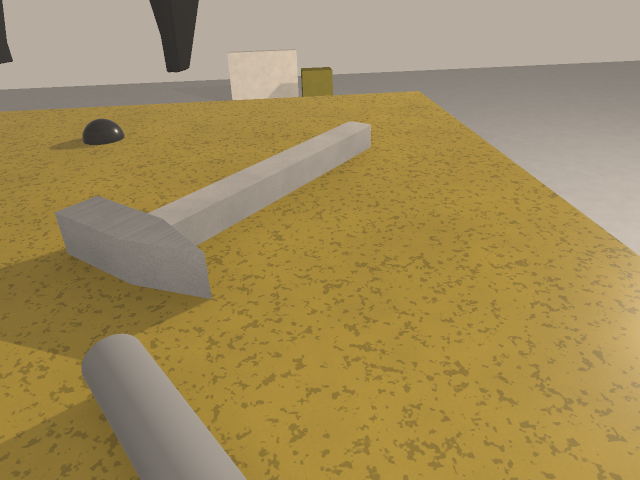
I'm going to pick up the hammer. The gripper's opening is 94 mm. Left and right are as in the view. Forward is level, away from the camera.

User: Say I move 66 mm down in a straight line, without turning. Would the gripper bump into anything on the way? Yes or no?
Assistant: No
